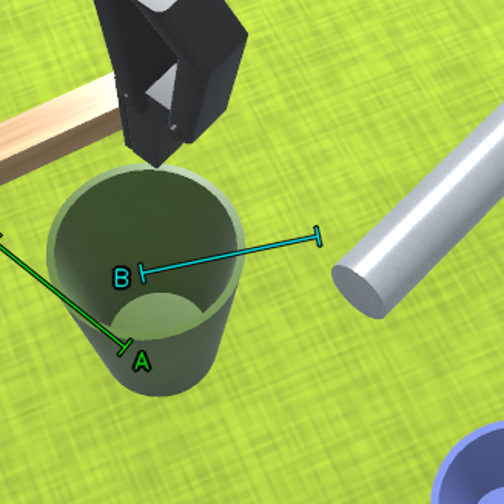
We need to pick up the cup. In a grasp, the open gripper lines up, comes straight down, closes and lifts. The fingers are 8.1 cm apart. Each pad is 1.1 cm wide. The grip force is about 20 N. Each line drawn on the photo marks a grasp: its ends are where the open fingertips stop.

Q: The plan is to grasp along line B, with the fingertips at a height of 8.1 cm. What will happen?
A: It's held firmly, and lifts cleanly.
